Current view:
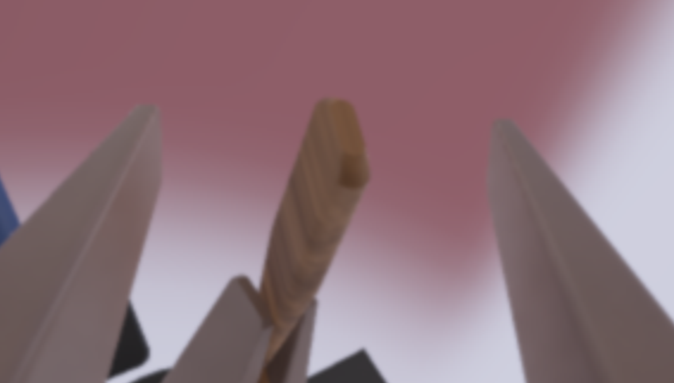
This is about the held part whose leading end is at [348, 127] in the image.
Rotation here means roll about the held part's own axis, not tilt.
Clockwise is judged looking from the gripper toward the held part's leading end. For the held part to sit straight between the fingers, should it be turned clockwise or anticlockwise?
Clockwise
